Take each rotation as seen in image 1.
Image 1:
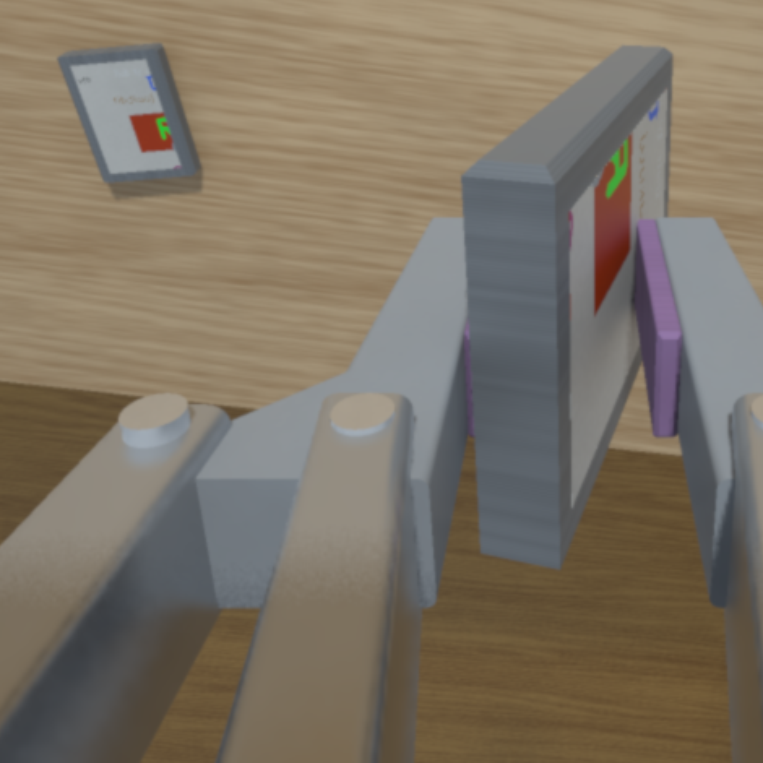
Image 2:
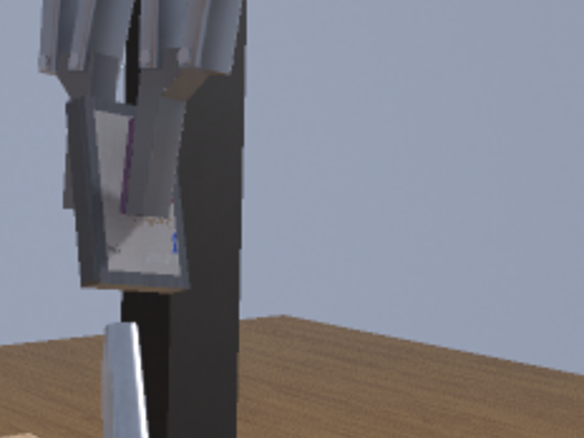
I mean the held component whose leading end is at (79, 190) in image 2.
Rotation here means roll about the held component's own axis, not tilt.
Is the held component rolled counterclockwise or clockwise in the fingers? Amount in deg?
16 degrees clockwise
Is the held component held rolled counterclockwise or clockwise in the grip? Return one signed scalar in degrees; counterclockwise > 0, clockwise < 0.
-16
